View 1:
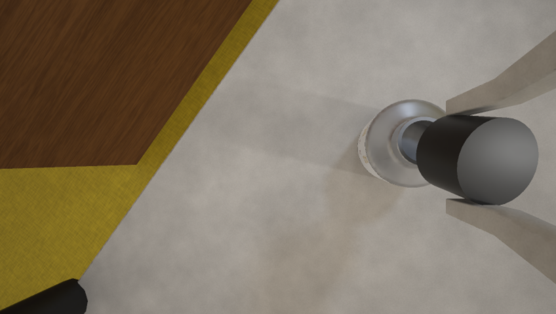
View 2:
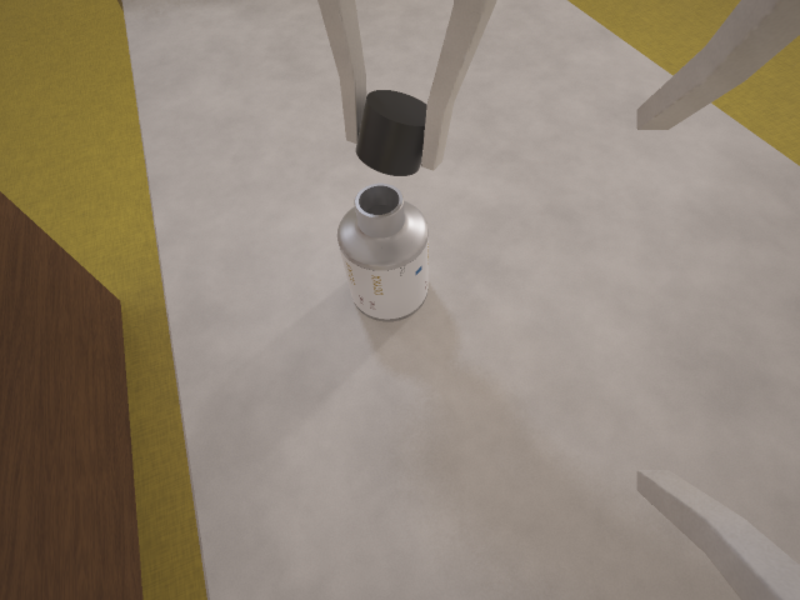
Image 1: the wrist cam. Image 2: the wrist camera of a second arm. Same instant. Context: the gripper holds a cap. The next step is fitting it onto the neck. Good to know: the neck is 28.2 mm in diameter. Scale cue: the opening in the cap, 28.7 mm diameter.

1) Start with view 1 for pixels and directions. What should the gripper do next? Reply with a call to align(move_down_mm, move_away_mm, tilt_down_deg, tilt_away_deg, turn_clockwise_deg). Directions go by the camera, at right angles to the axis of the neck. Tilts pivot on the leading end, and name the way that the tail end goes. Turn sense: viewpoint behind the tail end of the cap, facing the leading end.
align(-6.9, -2.3, -12, -17, 0)
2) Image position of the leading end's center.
[450, 151]
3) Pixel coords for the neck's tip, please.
[423, 141]
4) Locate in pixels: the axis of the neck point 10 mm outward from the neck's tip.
[429, 140]
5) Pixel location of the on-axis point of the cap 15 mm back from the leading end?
[475, 157]
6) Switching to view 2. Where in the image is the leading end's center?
[388, 157]
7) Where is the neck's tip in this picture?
[379, 200]
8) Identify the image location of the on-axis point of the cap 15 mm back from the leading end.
[395, 129]
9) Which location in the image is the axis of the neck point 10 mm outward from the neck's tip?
[377, 186]
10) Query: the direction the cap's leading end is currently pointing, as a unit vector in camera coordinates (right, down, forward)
[-0.26, 0.66, 0.70]
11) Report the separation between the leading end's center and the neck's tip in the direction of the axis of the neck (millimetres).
29.6
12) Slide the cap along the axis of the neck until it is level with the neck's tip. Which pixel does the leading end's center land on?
[391, 200]
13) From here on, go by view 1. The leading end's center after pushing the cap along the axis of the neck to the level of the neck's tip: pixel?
[429, 153]
